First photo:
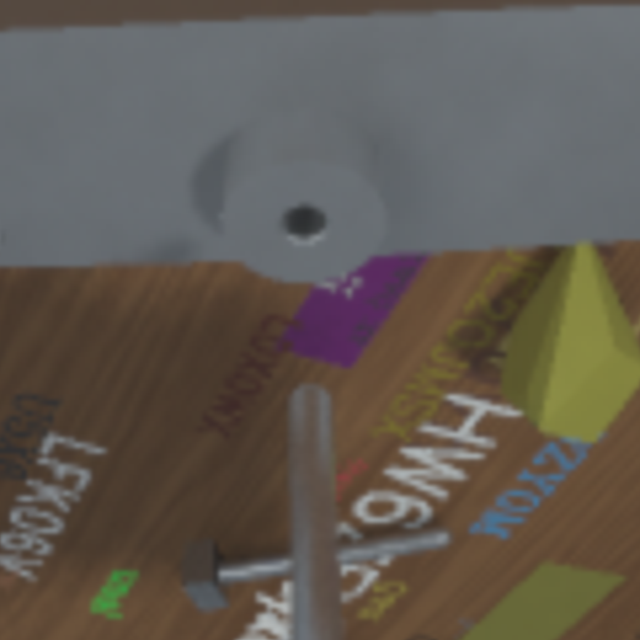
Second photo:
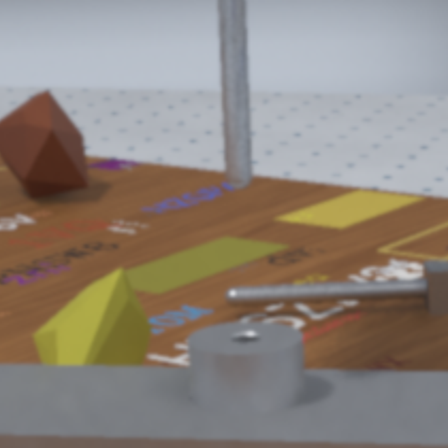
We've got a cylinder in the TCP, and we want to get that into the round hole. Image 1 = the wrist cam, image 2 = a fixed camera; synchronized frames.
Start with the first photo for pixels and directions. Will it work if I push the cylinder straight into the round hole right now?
Yes. It's lined up and straight, so push it straight in.
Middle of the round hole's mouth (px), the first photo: (304, 224)
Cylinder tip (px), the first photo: (309, 390)
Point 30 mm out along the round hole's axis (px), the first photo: (311, 432)
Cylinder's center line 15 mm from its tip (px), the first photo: (313, 513)
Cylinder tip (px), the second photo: (239, 188)
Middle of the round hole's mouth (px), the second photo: (245, 337)
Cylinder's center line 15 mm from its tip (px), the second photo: (235, 94)
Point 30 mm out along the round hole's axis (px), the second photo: (237, 154)
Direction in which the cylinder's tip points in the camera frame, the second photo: [0.02, 0.95, 0.30]
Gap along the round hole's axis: 25 mm
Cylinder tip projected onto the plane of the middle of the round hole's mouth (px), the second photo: (245, 337)
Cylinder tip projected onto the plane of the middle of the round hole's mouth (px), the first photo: (304, 225)
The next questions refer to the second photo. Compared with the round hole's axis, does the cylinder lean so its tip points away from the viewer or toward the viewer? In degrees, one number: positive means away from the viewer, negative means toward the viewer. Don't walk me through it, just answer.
0.1
